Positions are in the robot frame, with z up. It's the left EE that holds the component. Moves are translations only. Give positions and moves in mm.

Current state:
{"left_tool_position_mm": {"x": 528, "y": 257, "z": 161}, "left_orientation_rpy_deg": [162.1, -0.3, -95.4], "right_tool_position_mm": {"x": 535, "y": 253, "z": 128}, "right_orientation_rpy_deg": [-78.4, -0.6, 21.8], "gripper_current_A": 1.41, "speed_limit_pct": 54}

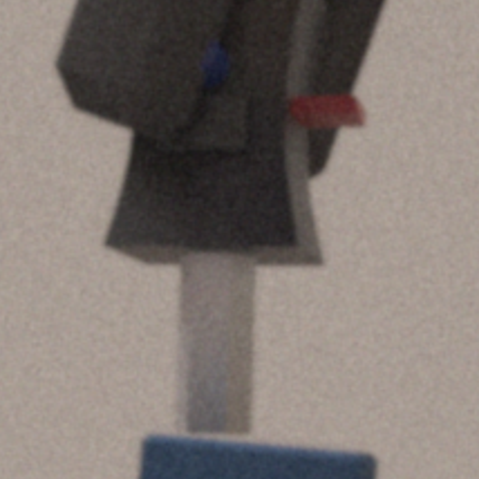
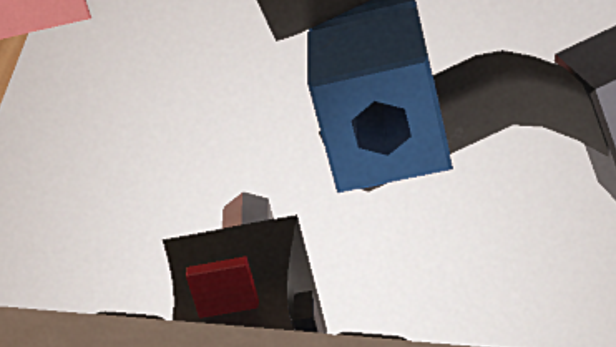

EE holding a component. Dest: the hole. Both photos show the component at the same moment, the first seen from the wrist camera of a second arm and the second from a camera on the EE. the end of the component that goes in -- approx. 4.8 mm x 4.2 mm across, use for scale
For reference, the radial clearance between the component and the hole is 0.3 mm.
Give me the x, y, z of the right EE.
{"x": 535, "y": 253, "z": 128}
